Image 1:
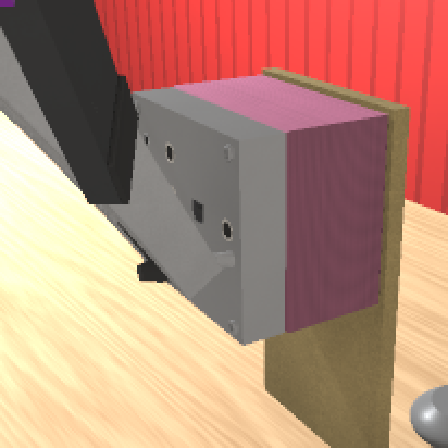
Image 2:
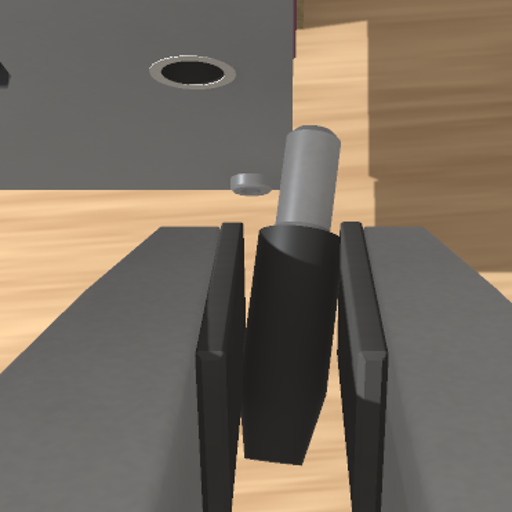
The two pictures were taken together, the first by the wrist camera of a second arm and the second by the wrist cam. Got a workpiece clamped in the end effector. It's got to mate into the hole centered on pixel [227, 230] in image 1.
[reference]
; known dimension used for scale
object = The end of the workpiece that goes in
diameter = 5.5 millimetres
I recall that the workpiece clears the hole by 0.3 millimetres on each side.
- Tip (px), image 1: (234, 258)
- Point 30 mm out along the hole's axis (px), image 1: (148, 248)
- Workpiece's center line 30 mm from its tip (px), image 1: (149, 271)
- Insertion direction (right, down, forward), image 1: [0.82, -0.21, 0.52]
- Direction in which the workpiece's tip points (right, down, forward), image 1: [0.89, -0.13, 0.44]
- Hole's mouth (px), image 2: (192, 73)
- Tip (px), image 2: (314, 132)
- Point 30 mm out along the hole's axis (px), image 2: (189, 386)
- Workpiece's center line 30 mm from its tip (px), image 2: (277, 428)
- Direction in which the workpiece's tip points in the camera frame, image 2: [0.12, -0.98, 0.15]
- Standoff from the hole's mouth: 4.0 mm
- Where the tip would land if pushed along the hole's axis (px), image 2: (314, 94)
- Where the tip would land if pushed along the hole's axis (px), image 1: (244, 255)
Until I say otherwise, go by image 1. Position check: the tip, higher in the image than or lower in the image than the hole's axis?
Lower
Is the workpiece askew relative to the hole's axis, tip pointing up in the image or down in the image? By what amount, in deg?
Down, 5 degrees
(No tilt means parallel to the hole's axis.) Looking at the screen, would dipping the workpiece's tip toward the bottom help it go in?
No
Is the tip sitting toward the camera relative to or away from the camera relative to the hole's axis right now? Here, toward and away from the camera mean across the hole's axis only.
Toward
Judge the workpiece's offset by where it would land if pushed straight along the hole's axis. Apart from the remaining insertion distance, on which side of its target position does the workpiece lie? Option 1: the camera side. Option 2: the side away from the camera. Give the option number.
1
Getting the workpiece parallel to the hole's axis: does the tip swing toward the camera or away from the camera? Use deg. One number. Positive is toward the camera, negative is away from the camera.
-5
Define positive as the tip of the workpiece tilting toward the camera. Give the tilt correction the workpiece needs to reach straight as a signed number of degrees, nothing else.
-5
